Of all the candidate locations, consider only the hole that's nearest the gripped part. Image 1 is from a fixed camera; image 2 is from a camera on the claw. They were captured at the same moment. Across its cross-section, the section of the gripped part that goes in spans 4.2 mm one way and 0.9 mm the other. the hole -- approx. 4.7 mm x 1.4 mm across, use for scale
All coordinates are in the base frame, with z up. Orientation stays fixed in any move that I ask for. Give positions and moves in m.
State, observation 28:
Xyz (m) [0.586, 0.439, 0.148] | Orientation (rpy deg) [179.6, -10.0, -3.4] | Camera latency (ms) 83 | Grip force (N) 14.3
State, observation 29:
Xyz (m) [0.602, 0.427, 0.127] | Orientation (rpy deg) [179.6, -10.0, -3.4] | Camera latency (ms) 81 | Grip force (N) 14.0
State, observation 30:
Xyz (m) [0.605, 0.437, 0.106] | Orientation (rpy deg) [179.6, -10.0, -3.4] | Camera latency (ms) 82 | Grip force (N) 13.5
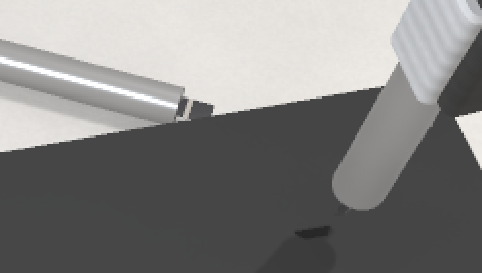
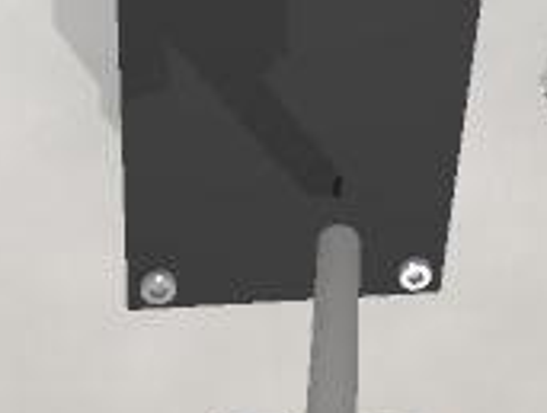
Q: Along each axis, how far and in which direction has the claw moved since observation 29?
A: [0.003, 0.010, -0.021]
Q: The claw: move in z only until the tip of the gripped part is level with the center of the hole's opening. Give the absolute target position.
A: [0.605, 0.437, 0.102]
